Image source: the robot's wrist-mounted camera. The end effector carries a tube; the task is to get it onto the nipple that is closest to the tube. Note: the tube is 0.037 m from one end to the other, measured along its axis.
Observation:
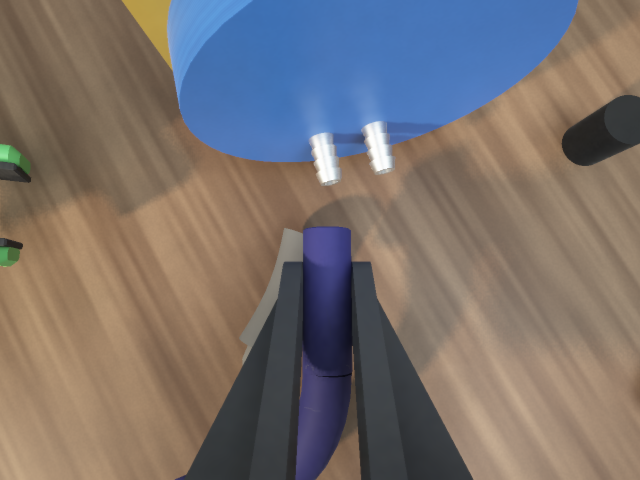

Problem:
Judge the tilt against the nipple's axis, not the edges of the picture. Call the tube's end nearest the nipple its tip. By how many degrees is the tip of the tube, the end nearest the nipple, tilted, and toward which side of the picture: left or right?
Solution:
12° to the right
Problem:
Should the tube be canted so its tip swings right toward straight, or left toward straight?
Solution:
Left
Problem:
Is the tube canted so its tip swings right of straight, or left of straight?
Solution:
Right
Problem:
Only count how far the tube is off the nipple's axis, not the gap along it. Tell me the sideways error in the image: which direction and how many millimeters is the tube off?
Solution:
Left, 3.9 mm
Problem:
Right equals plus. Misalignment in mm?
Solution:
-3.9 mm
